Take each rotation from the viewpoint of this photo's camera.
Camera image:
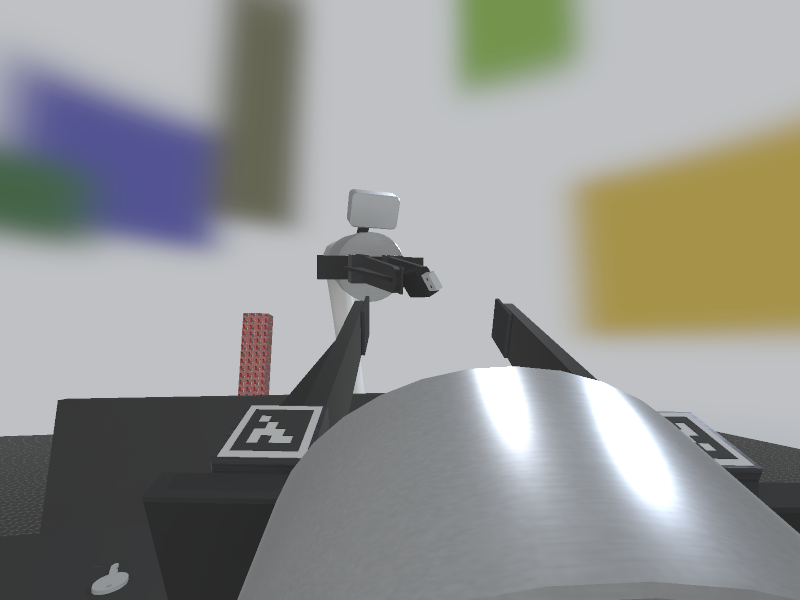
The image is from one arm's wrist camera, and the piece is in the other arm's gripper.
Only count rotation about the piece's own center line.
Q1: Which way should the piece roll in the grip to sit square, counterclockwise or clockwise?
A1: clockwise
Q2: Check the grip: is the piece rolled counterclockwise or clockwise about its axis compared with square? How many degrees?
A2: counterclockwise, 30 deg
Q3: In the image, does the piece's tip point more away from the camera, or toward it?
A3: toward
